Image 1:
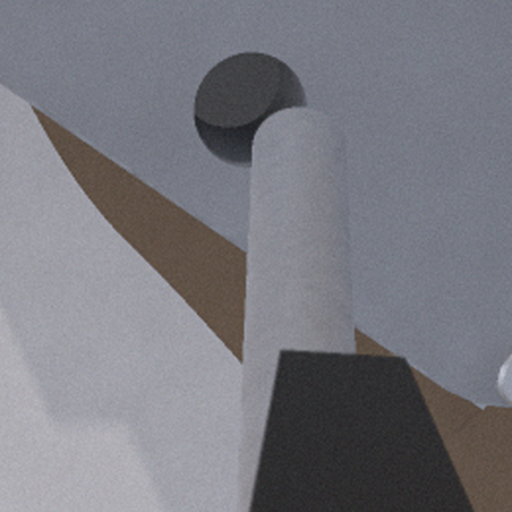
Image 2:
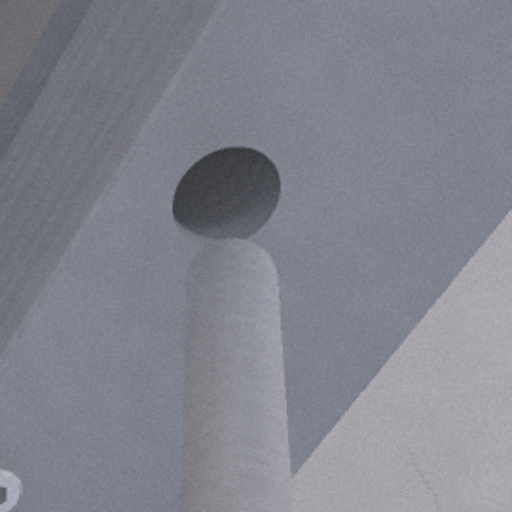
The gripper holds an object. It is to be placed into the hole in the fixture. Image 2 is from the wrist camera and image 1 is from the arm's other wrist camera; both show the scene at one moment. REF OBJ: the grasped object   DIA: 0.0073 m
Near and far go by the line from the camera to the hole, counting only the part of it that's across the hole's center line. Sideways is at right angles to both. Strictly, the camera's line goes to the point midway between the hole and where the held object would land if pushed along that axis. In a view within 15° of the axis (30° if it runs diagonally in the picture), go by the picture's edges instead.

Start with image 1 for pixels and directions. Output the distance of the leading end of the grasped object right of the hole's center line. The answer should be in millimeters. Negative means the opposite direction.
+3.0
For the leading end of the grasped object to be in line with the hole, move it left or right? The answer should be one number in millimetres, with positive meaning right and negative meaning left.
-3.0
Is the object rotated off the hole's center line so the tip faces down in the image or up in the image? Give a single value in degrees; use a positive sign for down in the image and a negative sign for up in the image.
-17
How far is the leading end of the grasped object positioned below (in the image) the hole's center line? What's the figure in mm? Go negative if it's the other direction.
+1.5
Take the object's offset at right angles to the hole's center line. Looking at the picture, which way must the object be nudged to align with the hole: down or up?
Up
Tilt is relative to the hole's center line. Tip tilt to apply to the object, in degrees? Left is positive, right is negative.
+9°
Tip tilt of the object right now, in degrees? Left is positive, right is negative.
-9°
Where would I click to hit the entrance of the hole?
(250, 111)
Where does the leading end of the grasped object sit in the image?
(299, 144)
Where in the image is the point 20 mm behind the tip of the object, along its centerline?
(299, 295)
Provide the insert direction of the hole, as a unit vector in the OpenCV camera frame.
[-0.15, -0.44, 0.89]
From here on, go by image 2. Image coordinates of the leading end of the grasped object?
(231, 275)
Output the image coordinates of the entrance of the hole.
(226, 198)
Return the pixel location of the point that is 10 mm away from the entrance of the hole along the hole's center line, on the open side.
(267, 271)
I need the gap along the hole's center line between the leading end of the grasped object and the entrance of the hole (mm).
5.7 mm
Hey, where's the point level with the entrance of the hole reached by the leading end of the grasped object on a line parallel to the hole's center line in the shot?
(210, 233)
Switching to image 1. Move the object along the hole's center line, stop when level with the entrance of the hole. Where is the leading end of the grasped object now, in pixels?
(288, 129)
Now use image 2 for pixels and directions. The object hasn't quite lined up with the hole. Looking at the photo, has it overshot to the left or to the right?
It has overshot to the left.
